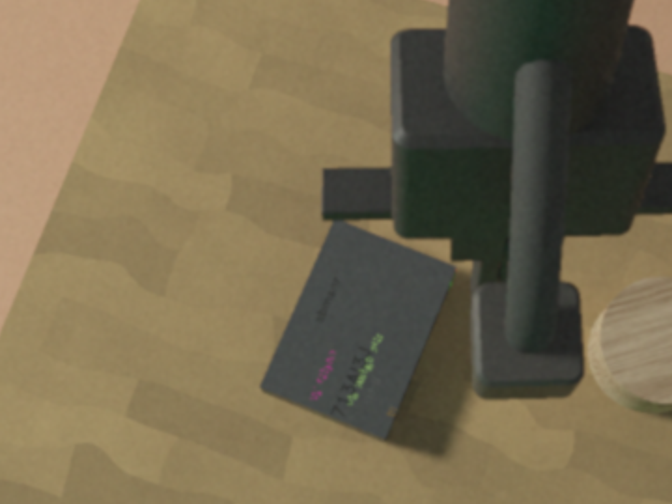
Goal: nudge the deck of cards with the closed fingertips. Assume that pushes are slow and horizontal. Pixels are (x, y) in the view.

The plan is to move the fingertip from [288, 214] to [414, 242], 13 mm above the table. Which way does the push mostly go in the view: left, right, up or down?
right

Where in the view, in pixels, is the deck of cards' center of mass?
[359, 329]

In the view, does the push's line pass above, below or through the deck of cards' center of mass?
Above it

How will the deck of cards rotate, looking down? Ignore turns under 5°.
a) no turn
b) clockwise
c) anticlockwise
b
